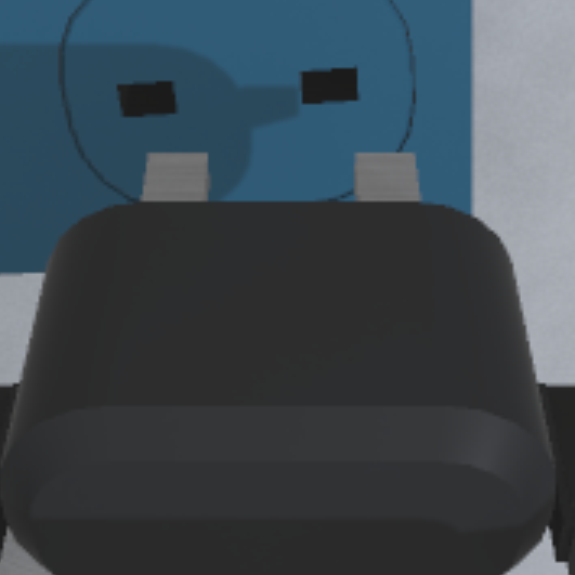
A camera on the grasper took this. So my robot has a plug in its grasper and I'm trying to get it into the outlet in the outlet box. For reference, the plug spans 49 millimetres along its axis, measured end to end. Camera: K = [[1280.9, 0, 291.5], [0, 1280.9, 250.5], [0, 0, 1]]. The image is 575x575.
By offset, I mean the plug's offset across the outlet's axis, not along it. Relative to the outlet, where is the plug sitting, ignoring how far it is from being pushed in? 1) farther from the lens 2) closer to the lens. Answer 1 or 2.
2
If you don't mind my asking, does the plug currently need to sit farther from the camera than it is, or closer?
farther
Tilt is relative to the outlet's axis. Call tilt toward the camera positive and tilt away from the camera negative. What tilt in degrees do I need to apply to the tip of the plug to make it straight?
-4°
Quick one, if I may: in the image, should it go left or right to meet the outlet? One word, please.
left
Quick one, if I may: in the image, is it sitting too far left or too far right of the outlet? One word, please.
right
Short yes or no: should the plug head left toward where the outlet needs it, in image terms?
Yes
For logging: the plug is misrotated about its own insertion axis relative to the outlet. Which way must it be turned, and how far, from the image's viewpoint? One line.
counterclockwise 5 degrees
